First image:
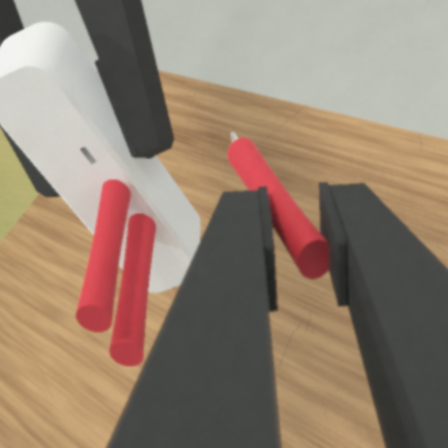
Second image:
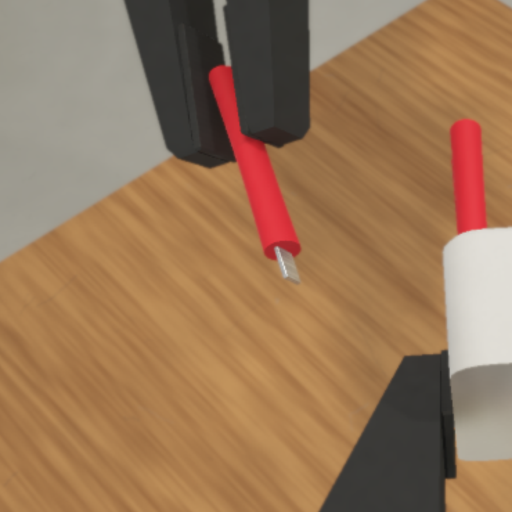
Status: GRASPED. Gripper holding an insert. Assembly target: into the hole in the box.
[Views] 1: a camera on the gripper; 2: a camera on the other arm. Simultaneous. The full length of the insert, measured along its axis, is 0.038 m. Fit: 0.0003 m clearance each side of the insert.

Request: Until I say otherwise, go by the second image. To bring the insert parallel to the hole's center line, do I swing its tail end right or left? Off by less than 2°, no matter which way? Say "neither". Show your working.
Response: Leading end at (292, 280)
30 mm back along its center line: (239, 117)
If it were straight, that would be at (295, 106)
The difference has a component of 57.1 px left
At about 6.53 px/mm, that's 57.1 / 6.53 = 8.7 mm
Its tail end leans asin(8.7 / 30) = 17° that way, so its leading end points right
=> Right
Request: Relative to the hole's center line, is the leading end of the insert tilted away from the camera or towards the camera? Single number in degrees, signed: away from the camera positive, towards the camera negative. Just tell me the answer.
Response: -3
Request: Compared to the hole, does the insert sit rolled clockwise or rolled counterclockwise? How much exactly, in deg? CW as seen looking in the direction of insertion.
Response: 20° clockwise
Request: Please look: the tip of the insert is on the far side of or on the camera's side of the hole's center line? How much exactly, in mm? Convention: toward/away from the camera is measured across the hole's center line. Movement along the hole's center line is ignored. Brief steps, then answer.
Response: The second image: leading end at (292, 280), hole at (479, 297)
The first image: leading end at (233, 141), hole at (88, 156)
Let g be the gap along the axis, d the offset away from the second image's camera, and s the offset to the right in the second image
s ≈ -25.9 mm
In the second image it looks 4.3 mm out along the axis: 0.93 g - 0.37 d - 0.05 s = 4.3
In the first image it looks 23.1 mm across the axis (right is positive): 0.77 d - 0.64 s = 23.1
Solving: g = 6.6 mm, d = 8.5 mm
=> 8.5 mm to the far side
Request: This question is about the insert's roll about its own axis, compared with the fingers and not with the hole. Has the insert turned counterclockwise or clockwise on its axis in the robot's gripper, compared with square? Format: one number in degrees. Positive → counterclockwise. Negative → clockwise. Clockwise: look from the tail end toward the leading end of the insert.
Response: 5
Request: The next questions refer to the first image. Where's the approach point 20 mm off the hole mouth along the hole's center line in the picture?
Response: (71, 225)
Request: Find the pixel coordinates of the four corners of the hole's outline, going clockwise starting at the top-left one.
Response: (79, 148), (84, 146), (98, 163), (92, 166)
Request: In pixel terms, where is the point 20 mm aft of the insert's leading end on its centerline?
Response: (271, 196)
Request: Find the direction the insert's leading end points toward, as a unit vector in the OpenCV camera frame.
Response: [-0.35, -0.44, 0.83]
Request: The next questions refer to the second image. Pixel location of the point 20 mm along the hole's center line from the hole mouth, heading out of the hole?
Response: (470, 169)
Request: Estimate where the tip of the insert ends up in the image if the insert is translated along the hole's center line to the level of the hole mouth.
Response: (291, 323)
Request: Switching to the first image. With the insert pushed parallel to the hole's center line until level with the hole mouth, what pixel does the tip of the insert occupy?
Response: (232, 121)
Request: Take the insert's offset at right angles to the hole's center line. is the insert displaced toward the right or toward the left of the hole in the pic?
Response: toward the right
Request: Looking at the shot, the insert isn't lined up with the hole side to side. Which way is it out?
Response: Right
